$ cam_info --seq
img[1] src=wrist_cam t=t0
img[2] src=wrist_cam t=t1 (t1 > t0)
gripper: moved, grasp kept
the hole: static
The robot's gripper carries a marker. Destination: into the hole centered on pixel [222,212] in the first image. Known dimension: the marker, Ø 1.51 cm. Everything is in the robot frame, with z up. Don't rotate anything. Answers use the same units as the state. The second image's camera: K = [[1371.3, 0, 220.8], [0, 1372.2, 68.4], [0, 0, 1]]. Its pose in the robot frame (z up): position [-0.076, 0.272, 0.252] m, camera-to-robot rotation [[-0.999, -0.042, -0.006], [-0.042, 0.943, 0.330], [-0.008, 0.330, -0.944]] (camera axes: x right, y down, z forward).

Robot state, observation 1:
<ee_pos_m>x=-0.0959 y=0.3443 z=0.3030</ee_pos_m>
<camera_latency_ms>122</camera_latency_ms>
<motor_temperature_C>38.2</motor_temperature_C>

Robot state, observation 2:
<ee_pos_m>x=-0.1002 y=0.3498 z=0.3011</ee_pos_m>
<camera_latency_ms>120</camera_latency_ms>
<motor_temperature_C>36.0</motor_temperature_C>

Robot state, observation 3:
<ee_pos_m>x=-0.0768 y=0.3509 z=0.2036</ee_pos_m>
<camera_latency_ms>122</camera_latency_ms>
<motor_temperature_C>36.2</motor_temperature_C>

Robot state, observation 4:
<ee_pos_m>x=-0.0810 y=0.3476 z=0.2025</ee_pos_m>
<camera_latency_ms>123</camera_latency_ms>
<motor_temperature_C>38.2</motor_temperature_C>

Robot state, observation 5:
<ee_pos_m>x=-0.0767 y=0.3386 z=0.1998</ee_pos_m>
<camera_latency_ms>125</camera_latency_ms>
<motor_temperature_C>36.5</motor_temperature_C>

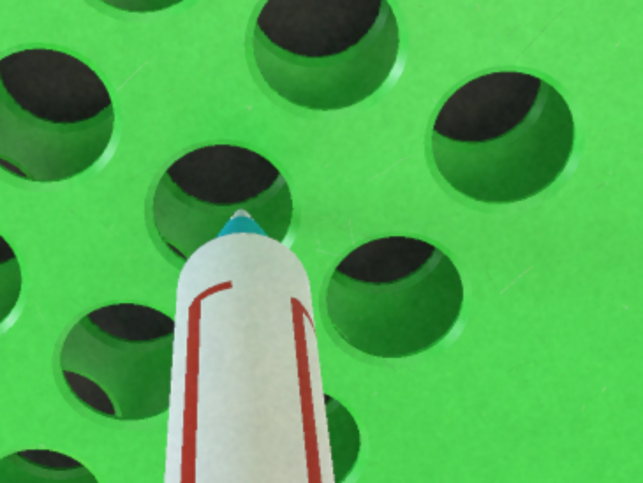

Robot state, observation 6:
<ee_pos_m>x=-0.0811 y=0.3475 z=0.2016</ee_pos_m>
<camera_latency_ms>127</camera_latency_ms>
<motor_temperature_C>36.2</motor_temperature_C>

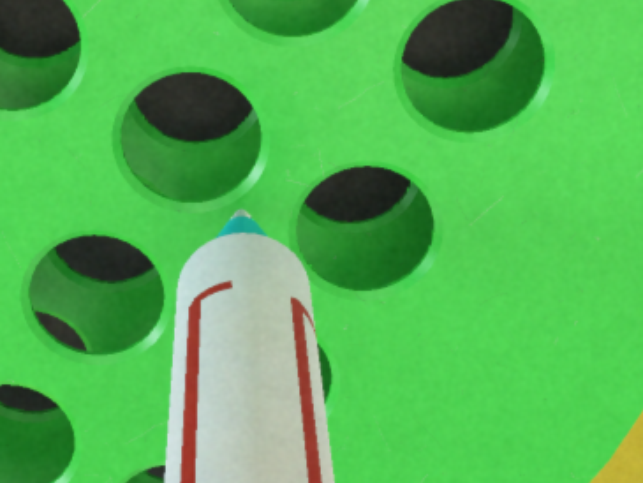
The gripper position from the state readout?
x=-0.0811 y=0.3475 z=0.2016
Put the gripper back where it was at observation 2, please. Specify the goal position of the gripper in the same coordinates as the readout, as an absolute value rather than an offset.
x=-0.1002 y=0.3498 z=0.3011
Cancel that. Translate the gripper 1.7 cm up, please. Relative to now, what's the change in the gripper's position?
x=0.0000 y=0.0000 z=0.0170
